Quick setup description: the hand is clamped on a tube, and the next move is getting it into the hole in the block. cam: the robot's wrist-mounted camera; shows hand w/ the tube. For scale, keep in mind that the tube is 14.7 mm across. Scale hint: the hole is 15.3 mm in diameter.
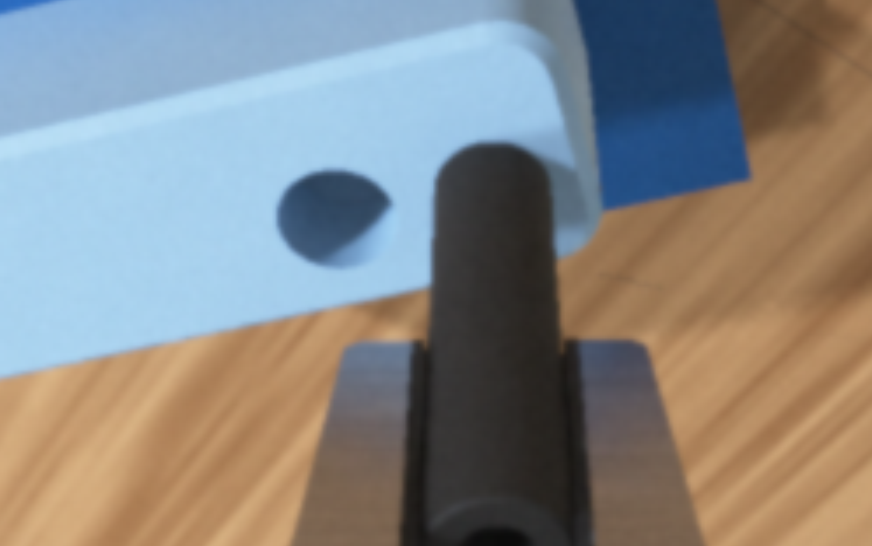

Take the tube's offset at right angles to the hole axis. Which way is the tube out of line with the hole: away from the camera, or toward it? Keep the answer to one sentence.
It is out of line toward the camera.
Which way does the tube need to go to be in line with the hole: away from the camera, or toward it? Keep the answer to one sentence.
It needs to go away from the camera.
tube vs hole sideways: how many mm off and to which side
19.2 mm, right
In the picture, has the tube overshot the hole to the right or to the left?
It has overshot to the right.
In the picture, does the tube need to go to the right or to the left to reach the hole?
It needs to go to the left.
